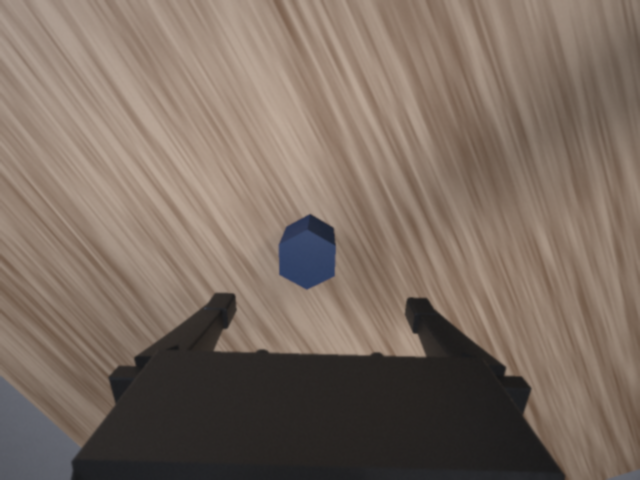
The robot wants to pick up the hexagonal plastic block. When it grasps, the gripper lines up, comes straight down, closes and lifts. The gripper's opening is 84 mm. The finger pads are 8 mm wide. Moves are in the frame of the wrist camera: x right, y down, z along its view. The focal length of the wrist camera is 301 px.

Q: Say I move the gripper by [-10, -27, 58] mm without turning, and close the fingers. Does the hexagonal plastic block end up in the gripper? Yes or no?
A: Yes
